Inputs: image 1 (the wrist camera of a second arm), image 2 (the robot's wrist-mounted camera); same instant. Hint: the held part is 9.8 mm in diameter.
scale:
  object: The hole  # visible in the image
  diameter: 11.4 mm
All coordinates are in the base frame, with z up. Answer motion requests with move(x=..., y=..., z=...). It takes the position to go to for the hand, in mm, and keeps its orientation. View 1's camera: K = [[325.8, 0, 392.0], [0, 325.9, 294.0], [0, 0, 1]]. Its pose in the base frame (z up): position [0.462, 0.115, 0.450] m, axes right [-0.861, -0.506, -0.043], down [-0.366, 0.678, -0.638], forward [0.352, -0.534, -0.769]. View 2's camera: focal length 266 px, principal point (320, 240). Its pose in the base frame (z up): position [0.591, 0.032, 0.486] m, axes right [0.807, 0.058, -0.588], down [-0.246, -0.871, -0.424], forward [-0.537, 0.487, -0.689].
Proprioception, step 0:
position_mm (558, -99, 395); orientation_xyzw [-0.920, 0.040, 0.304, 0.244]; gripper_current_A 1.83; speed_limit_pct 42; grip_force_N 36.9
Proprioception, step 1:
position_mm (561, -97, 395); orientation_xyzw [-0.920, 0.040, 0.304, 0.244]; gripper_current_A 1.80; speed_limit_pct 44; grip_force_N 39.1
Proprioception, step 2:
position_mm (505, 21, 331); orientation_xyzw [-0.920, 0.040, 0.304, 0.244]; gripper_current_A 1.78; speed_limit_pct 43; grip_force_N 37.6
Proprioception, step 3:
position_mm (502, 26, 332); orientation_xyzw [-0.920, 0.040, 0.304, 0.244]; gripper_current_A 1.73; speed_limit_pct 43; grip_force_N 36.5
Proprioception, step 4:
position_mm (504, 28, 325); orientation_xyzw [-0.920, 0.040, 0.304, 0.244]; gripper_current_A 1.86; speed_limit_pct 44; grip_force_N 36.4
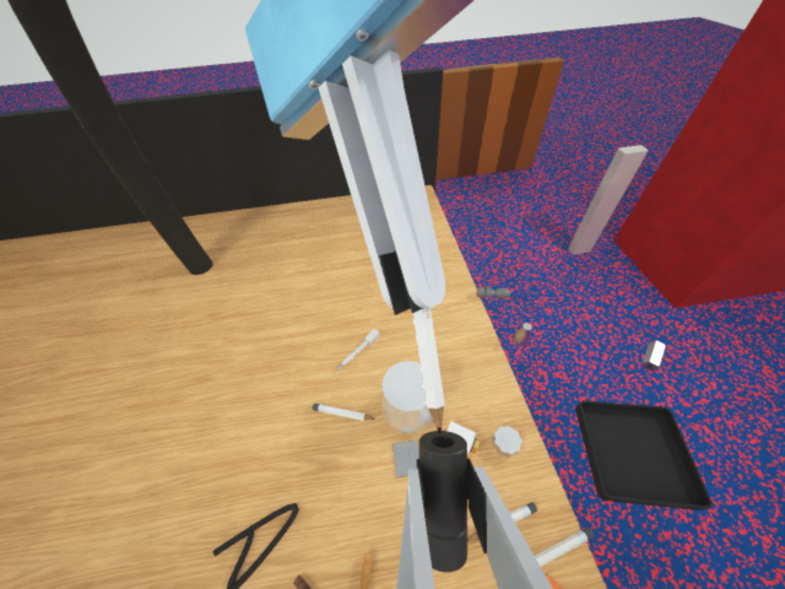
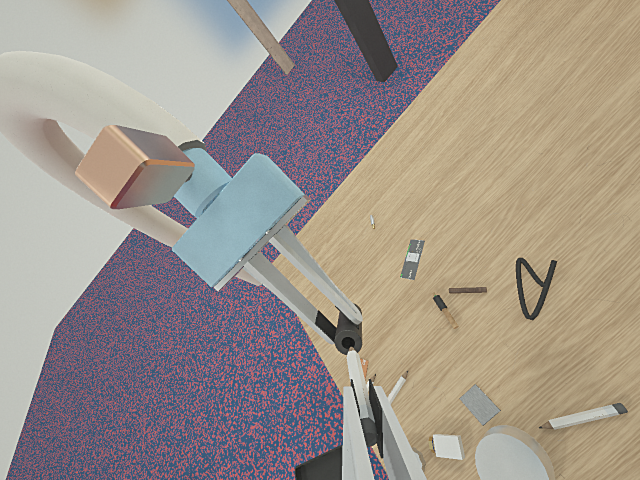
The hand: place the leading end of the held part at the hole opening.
move(x=501, y=31, z=325)
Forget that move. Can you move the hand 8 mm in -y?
move(x=504, y=20, z=325)
